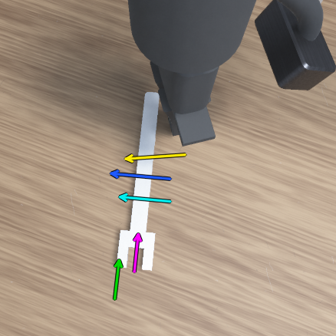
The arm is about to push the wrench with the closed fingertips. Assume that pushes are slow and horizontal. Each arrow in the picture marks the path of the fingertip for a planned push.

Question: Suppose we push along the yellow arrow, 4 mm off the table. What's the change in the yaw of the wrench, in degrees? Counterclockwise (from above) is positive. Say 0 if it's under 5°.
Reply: 21
